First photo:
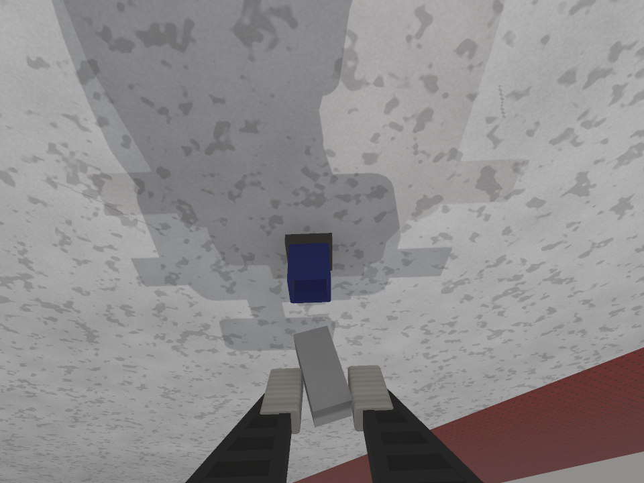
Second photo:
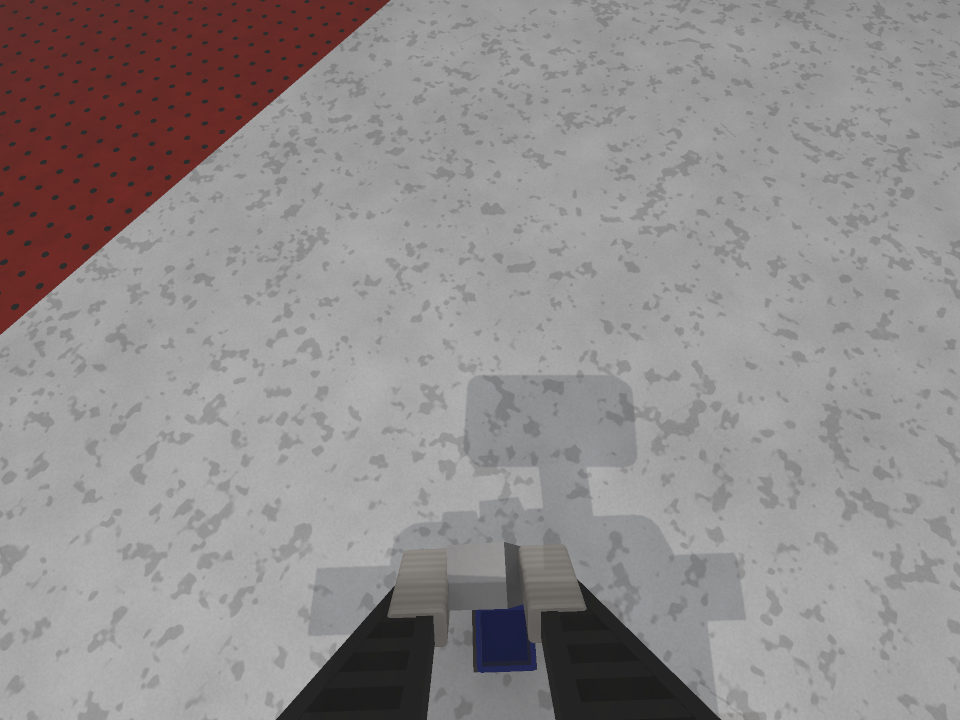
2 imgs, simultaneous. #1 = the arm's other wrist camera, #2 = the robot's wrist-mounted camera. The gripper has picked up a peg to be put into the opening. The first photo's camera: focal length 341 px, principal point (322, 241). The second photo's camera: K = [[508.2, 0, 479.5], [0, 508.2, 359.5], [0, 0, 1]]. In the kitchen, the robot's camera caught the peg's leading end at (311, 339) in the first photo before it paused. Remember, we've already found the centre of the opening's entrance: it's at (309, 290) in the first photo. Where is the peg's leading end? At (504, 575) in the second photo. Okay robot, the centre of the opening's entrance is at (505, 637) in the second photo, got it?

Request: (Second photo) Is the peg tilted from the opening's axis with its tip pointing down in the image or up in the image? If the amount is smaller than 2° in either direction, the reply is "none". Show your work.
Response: Tip at (504, 575)
20 mm back along its center line: (484, 575)
If it were straight, that would be at (507, 569)
The difference has a component of 5.8 px down in the image
At about 5.03 px/mm, that's 5.8 / 5.03 = 1.2 mm
Its rear end leans asin(1.2 / 20) = 3° that way, so its tip points up in the image
Final answer: Up

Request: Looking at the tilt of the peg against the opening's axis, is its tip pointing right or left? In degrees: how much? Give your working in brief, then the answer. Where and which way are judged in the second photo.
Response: Tip at (504, 575)
20 mm back along its center line: (484, 575)
If it were straight, that would be at (507, 569)
The difference has a component of 22.7 px left
At about 4.65 px/mm, that's 22.7 / 4.65 = 4.9 mm
Its rear end leans asin(4.9 / 20) = 14° that way, so its tip points right
Final answer: Right, 14°

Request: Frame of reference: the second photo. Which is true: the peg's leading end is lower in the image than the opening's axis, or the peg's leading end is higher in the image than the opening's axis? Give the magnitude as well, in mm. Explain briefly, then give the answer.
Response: Tip at (504, 575), opening at (505, 637)
Gap along the axis ≈ 11.4 mm
Pushed straight in, it lands at (503, 578)
Its miss has a component of 59.4 px up in the image
Scale that way ≈ 4.21 px/mm
Offset = 59.4 / 4.21 = 14.1 mm
Final answer: Higher, 14.1 mm

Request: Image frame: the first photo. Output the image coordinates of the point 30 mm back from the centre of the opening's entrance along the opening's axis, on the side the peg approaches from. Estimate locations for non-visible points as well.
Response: (310, 373)

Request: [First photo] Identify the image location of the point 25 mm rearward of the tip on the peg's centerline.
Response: (331, 407)

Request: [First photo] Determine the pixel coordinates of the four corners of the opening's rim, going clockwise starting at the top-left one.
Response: (290, 280), (327, 279), (327, 300), (293, 301)

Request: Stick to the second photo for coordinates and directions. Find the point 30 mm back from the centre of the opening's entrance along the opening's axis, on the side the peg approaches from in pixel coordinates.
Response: (510, 644)

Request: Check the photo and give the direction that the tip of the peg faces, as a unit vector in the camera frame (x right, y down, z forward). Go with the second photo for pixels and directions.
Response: [0.26, 0.38, 0.89]

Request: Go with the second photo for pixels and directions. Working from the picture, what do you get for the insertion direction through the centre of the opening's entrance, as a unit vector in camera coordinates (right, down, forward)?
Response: [0.01, 0.44, 0.90]

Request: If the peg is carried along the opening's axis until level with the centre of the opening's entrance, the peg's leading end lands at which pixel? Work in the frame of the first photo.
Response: (311, 312)
